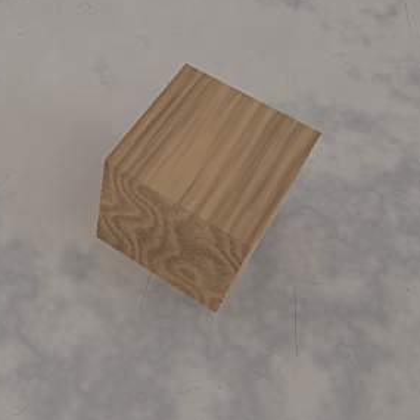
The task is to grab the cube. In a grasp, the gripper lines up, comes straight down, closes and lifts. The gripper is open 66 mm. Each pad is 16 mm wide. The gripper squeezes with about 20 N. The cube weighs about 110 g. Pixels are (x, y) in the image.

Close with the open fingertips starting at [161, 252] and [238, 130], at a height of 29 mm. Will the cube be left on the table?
No
